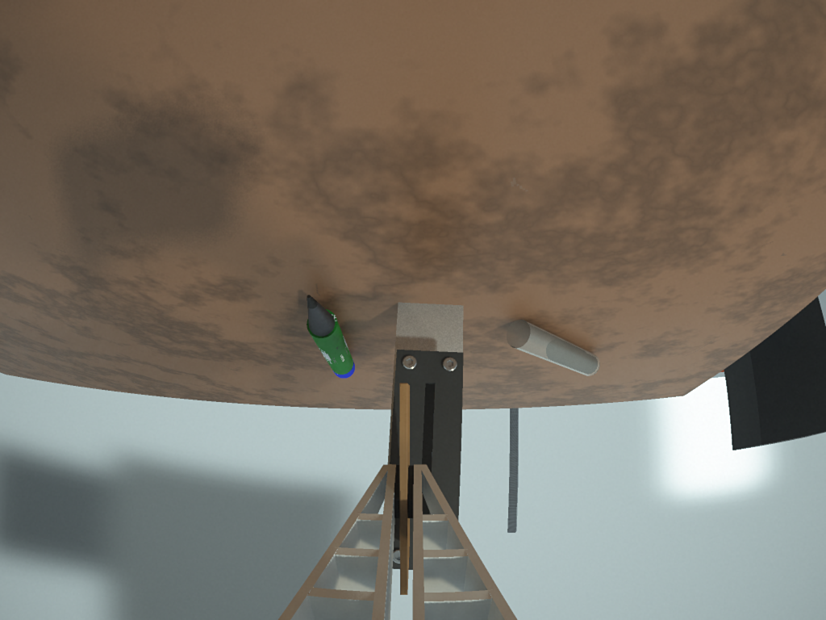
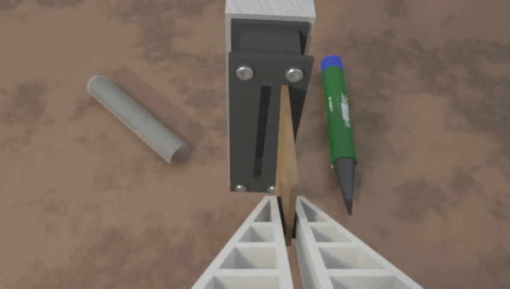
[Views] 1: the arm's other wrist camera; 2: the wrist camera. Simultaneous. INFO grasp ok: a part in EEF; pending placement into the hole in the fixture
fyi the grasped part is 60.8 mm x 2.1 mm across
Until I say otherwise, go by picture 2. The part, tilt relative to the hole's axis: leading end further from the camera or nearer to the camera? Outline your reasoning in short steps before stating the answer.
If it were straight, the part would be seen about 55° from end-on
It's seen about 44° from end-on
Its tail end leans 55 - 44 = 11° nearer to the camera, so its leading end points further from the camera
So: Further
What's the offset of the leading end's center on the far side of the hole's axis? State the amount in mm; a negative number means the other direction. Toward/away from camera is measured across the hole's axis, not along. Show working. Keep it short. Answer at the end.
Leading end at [280, 149], hole at [261, 140]
Gap along the axis ≈ 5.9 mm
Pushed straight in, it lands at [279, 137]
Its miss has a component of 2.8 px nearer to the camera
Scale that way ≈ 1.47 px/mm
Offset = 2.8 / 1.47 = 1.9 mm
So: -1.9
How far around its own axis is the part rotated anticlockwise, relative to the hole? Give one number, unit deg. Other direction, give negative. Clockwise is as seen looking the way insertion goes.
+3
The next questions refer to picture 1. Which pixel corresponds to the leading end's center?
[406, 466]
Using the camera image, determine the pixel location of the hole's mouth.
[426, 461]
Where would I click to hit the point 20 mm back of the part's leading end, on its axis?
[405, 477]
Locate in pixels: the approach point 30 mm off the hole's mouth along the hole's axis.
[430, 458]
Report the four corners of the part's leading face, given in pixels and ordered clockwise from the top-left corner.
[403, 386], [409, 386], [409, 541], [404, 541]
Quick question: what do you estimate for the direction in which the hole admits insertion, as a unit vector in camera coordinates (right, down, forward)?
[-0.01, 0.38, 0.92]
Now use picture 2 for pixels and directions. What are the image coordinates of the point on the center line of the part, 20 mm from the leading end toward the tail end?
[283, 188]
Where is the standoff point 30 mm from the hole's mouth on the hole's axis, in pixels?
[261, 207]
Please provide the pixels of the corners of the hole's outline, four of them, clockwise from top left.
[261, 85], [272, 86], [261, 179], [252, 179]
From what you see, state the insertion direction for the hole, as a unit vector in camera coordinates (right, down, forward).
[0.01, -0.81, 0.58]
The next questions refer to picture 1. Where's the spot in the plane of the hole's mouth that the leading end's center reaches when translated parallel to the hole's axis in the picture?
[406, 467]
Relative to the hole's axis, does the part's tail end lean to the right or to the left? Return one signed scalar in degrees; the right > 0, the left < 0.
0
